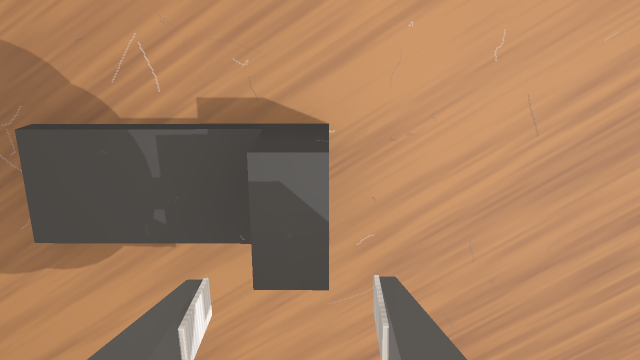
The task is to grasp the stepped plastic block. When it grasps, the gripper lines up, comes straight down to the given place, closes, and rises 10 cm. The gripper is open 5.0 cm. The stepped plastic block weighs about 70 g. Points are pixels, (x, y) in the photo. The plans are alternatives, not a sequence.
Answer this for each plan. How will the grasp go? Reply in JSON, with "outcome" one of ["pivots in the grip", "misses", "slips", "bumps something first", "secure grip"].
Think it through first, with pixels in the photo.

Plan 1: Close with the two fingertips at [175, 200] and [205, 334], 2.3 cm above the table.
Way in: clear.
Between the pads: nothing. They close 1.2 cm short of it.
Answer: {"outcome": "misses"}

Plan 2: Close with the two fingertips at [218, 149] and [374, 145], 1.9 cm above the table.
Way in: clear.
The fingers overlap it by 2.5 cm from their tips.
Width at the pads: 2.2 cm
Once gripped, the pads press on it head-on.
Weight: about 70 g
Center of mass: [222, 191], 3.1 cm horizontally from the middle of where it's gripped
The pads can hold that.
Answer: {"outcome": "secure grip"}

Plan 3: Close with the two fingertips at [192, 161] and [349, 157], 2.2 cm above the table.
Way in: clear.
The fingers overlap it by 2.2 cm from their tips.
Width at the pads: 2.2 cm
Once gripped, the pads press on it head-on.
Weight: about 70 g
Center of mass: [222, 191], 2.9 cm horizontally from the middle of where it's gripped
The pads can hold that.
Answer: {"outcome": "secure grip"}

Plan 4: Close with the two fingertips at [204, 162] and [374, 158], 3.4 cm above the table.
Way in: clear.
The fingers overlap it by 1.0 cm from their tips.
Width at the pads: 2.2 cm
Once gripped, the pads press on it head-on.
Weight: about 70 g
Center of mass: [222, 191], 3.0 cm horizontally from the middle of where it's gripped
The pads can hold that.
Answer: {"outcome": "secure grip"}

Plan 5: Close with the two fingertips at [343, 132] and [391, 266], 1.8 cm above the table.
Way in: a finger hits the stepped plastic block at [328, 155].
Answer: {"outcome": "bumps something first"}

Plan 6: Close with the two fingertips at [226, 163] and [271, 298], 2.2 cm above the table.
Way in: clear.
The fingers overlap it by 2.3 cm from their tips.
They meet a corner or a slope.
That's too steep for friction to hold.
Answer: {"outcome": "slips"}
